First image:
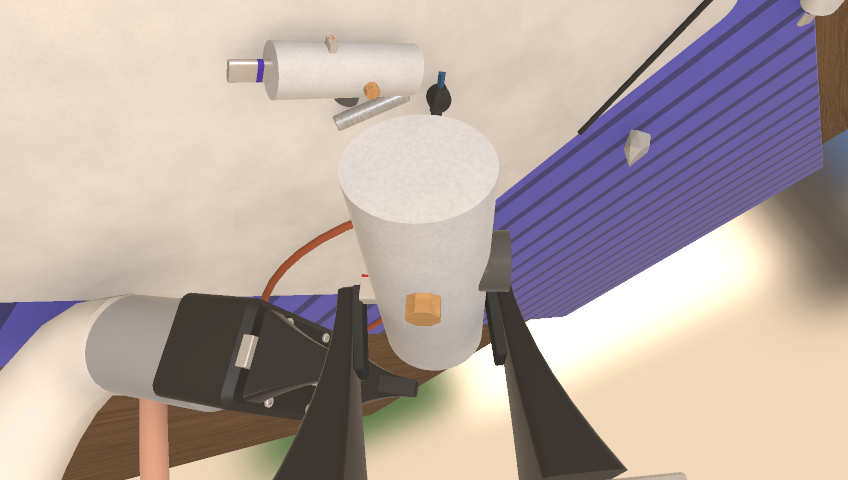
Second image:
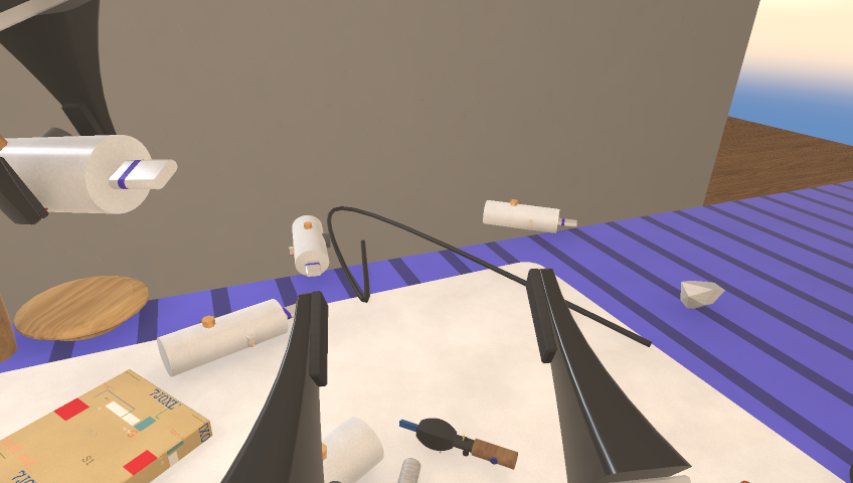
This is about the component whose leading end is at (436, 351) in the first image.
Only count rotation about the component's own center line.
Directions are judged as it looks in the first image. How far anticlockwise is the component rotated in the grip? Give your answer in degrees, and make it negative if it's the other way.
-8
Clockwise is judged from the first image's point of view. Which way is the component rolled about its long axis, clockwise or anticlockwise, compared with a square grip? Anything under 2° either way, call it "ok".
clockwise
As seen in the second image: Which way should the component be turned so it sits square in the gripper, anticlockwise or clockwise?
clockwise
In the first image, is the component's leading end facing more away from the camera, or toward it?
away
